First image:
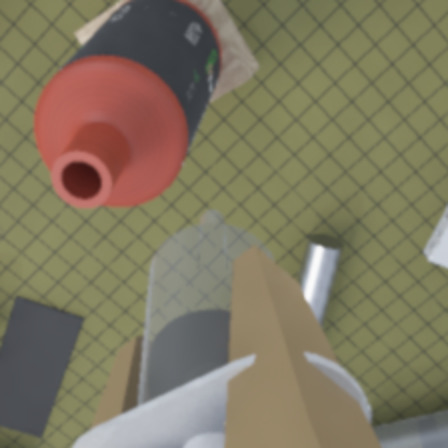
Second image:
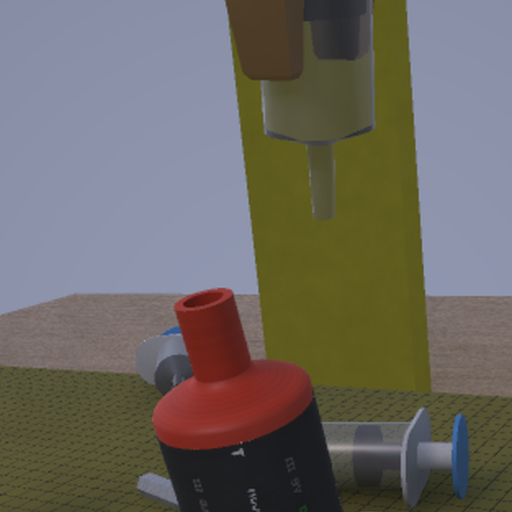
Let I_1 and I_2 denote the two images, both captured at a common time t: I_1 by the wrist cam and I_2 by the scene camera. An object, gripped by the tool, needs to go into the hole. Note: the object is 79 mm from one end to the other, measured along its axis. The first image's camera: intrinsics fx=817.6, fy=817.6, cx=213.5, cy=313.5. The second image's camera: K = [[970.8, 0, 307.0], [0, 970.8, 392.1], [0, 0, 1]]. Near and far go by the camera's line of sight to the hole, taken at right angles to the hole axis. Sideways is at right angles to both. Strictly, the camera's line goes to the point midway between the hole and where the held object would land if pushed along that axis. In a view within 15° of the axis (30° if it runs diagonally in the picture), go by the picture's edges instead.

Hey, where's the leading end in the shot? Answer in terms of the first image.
(212, 219)

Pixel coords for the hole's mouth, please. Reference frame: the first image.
(81, 180)

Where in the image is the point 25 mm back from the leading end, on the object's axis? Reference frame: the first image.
(213, 293)

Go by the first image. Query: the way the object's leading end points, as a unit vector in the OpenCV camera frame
[-0.01, -0.64, 0.77]

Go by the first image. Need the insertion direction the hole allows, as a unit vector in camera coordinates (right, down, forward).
[0.14, -0.56, 0.82]

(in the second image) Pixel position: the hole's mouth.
(203, 299)

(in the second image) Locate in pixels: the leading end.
(323, 217)

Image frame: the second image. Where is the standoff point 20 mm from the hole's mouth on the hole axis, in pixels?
(179, 214)

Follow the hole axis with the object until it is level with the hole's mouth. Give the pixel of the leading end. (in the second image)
(333, 262)

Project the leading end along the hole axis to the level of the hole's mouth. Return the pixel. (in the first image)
(219, 196)

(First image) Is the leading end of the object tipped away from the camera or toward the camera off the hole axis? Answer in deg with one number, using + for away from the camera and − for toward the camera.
-1

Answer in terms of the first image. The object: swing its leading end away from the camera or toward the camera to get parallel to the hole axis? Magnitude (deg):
1° away

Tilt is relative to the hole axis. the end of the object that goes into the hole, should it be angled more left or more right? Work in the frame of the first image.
right

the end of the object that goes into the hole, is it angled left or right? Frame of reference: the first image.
left
